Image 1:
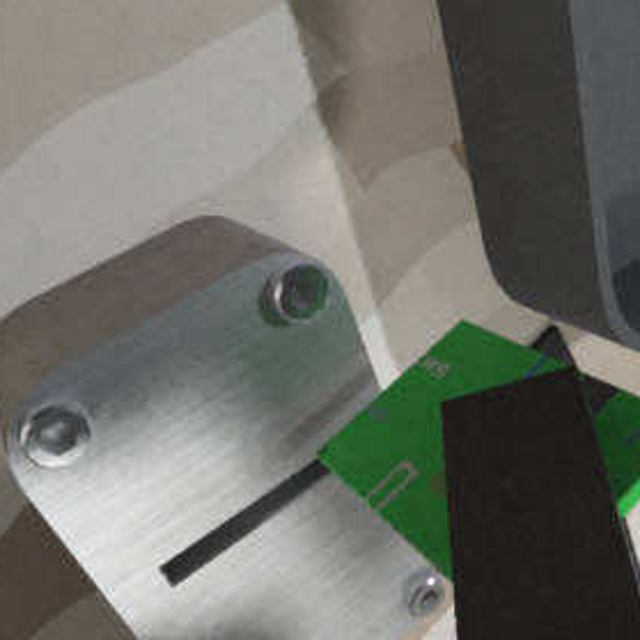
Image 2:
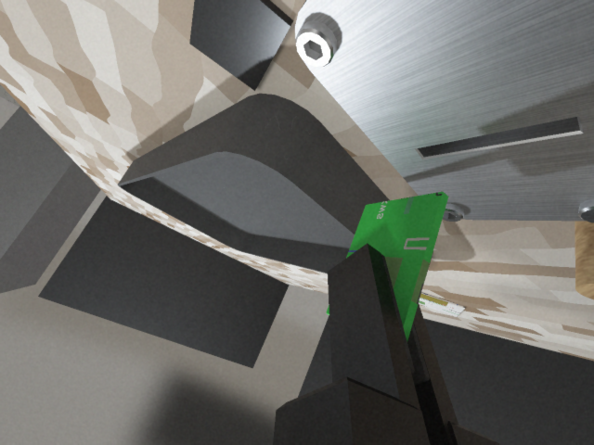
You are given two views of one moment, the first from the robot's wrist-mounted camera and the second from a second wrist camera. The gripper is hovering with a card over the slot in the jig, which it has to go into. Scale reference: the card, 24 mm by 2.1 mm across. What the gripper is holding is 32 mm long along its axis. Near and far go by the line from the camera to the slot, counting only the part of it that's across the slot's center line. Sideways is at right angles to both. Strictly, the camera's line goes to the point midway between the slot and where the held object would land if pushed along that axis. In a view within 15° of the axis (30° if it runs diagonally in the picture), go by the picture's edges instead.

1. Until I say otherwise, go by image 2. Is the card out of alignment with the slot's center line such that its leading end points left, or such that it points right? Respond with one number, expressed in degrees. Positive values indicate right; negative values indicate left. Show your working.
Leading end at (401, 200)
10 mm back along its center line: (389, 236)
If it were straight, that would be at (389, 236)
The difference has a component of 0.5 px right
At about 4.35 px/mm, that's 0.5 / 4.35 = 0.1 mm
Its back end leans asin(0.1 / 10) = 1° that way, so its leading end points left
=> -1
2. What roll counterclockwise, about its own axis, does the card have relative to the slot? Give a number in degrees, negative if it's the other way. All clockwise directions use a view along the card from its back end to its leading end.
+10
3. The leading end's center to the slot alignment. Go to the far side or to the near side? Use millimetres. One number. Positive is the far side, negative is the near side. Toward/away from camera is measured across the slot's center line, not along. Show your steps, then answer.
Image 2: leading end at (401, 200), slot at (484, 142)
Image 1: leading end at (394, 388), slot at (259, 512)
Let g be the gap along the axis, d the offset away from image 2's camera, and s the offset to the right in image 2
s ≈ -12.0 mm
In image 2 it looks 15.2 mm out along the axis: 0.77 g + 0.63 d + 0.08 s = 15.2
In image 1 it looks -0.9 mm out along the axis: 0.65 g - 0.58 d - 0.49 s = -0.9
Solving: g = 6.0 mm, d = 18.4 mm
=> -18.4
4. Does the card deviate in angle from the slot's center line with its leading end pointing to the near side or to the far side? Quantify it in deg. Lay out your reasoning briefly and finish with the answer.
If it were straight, the card would be seen about 63° from end-on
It's seen about 64° from end-on
Its back end leans 64 - 63 = 1° to the far side, so its leading end points to the near side
=> near side, 1 degree
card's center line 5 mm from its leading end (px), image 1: (418, 404)
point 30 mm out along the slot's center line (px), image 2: (441, 298)
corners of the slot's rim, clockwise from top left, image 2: (416, 149), (576, 118), (579, 132), (423, 158)
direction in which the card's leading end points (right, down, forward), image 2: [0.38, -0.89, 0.26]
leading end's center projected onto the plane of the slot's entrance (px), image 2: (408, 180)
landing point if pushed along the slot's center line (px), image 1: (367, 371)
